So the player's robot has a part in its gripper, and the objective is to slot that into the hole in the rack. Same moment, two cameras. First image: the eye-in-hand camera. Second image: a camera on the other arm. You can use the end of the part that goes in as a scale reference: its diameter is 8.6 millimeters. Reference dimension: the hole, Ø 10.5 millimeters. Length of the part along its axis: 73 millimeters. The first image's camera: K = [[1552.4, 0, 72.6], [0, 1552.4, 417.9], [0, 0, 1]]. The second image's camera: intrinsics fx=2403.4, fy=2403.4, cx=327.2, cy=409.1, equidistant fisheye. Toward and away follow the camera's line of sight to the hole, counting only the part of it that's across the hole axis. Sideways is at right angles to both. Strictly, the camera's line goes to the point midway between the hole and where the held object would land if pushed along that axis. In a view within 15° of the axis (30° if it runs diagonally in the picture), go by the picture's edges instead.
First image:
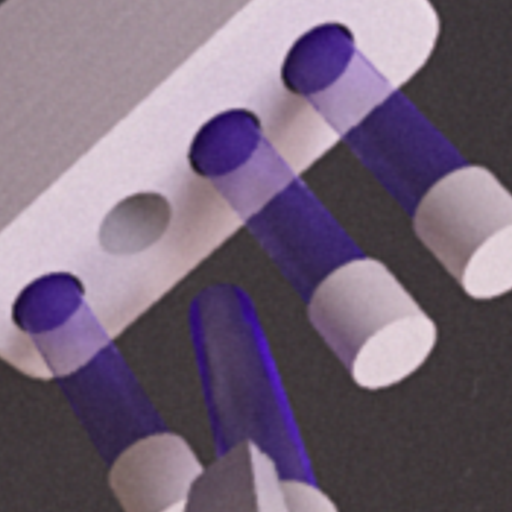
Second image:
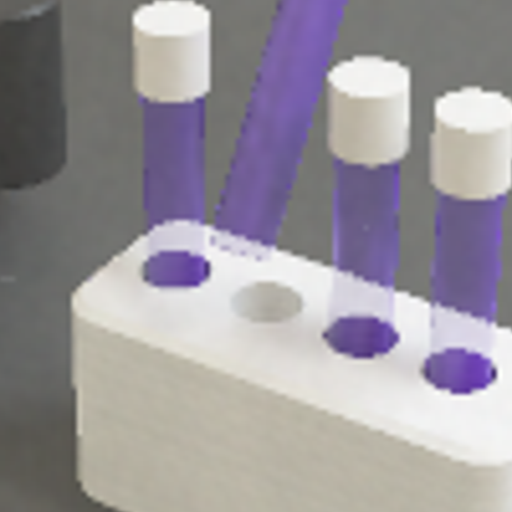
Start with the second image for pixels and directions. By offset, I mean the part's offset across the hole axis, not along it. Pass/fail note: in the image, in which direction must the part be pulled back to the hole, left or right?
Right
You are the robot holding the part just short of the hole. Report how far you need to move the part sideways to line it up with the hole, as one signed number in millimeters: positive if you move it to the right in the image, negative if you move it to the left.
+3.9 mm
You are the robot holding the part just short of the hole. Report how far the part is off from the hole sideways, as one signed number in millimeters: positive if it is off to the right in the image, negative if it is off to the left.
-3.9 mm
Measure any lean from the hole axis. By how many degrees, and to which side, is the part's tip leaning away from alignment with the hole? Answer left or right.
16 degrees, left
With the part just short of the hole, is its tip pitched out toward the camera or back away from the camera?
Out toward the camera
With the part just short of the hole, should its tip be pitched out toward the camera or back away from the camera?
Back away from the camera
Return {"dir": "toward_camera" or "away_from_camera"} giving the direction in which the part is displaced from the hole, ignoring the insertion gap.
{"dir": "toward_camera"}
